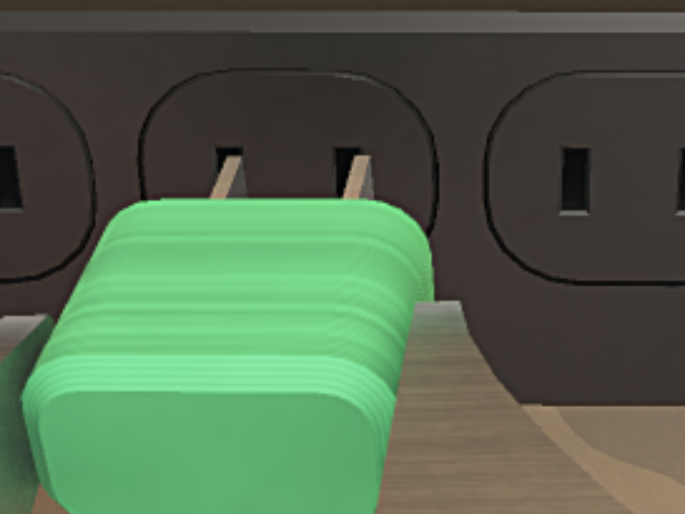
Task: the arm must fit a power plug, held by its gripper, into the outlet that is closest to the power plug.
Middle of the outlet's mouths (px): (288, 180)
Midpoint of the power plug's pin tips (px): (302, 182)
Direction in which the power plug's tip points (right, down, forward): [0.08, -0.48, 0.87]
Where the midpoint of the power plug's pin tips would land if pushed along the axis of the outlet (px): (314, 132)

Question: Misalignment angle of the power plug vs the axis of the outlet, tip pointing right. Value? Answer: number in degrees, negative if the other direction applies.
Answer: 2

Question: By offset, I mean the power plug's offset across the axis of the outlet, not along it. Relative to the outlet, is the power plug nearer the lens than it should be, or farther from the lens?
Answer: Nearer

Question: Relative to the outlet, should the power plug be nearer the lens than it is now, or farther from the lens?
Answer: Farther

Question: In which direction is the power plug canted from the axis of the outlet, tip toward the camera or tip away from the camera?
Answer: Toward

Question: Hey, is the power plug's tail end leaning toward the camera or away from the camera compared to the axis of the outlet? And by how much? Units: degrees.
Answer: Away, 5°

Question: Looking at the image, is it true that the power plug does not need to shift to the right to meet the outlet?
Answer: Yes

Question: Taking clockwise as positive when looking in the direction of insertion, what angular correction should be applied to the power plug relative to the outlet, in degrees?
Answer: 3°

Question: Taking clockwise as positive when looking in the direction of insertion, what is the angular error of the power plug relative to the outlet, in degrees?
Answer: -3°
